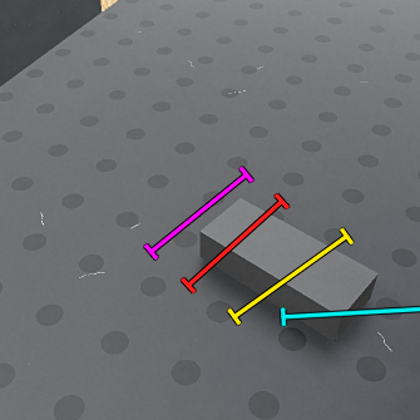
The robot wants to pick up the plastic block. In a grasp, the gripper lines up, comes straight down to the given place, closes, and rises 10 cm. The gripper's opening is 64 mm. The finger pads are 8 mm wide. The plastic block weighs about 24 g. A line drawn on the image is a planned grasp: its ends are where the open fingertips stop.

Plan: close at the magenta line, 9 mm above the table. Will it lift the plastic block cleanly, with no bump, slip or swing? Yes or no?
No
